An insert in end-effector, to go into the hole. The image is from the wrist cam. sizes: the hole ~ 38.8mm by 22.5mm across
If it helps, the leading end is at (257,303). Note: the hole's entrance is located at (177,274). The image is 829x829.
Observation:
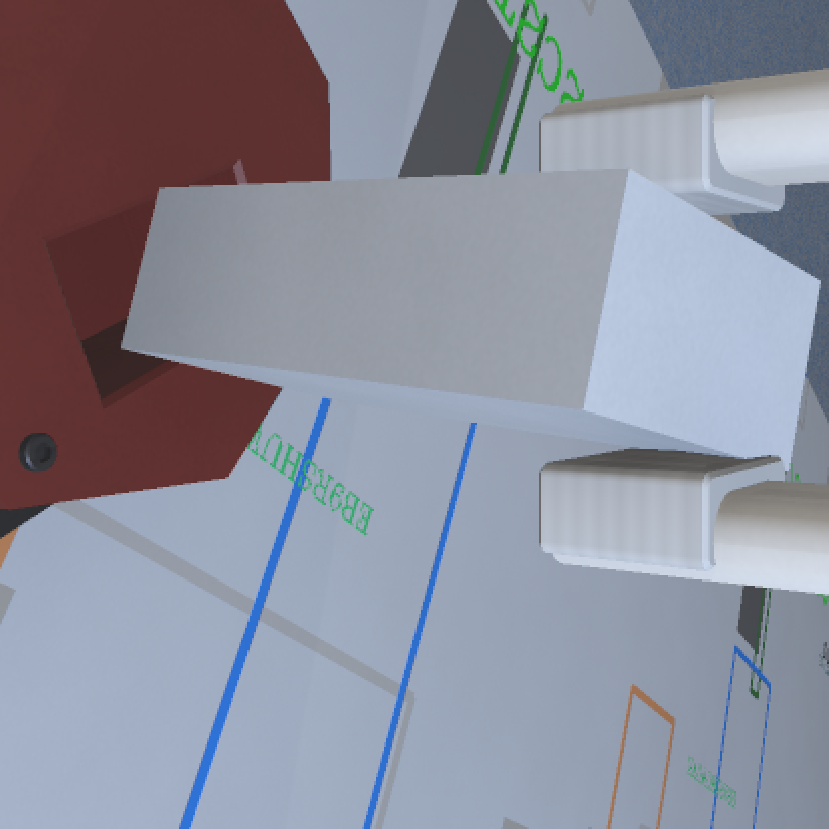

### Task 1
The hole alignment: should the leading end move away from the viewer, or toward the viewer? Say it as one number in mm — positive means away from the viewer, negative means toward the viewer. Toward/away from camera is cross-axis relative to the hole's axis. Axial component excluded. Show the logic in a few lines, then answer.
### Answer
Leading end at (257,303), hole at (177,274)
Gap along the axis ≈ 14.1 mm
Pushed straight in, it lands at (183,307)
Its miss has a component of 3.4 px away from the viewer
Scale that way ≈ 4.93 px/mm
Offset = 3.4 / 4.93 = 0.7 mm
Answer: -0.7
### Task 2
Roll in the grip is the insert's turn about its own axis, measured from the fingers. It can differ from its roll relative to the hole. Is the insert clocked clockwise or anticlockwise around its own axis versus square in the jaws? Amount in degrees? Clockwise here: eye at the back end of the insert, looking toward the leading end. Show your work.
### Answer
Across its leading end, its midline runs from (240,377) to (274,230)
Square in the fingers, that would run from (254,378) to (260,226)
So it's rolled about 13° clockwise
Answer: 13° clockwise
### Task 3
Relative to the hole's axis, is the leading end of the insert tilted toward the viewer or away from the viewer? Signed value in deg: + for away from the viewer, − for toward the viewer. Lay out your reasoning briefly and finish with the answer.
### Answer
If it were straight, the insert would be seen about 49° from end-on
It's seen about 36° from end-on
Its back end leans 49 - 36 = 13° toward the viewer, so its leading end points away from the viewer
Answer: 13
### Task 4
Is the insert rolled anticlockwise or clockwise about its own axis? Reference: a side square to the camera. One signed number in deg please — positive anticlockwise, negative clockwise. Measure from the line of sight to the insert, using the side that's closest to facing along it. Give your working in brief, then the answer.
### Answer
Across its leading end, its midline runs from (240,377) to (274,230)
Square to the camera, that would run from (252,378) to (262,227)
So it's rolled about 11° clockwise
Answer: -11
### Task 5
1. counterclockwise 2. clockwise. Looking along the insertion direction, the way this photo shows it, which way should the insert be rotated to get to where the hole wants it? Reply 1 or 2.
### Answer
1
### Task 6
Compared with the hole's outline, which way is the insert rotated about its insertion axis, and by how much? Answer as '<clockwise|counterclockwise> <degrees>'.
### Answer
clockwise 35
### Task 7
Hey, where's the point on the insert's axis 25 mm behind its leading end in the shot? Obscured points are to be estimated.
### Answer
(374,311)
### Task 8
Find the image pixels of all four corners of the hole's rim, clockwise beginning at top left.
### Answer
(51,242), (238,166), (276,300), (106,399)
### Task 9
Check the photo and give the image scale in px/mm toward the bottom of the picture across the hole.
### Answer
6.8
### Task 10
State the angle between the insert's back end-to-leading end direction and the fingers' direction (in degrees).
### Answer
10
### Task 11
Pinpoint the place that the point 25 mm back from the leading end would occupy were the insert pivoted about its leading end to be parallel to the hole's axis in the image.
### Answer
(404,294)
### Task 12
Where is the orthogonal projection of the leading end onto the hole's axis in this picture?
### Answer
(251,269)
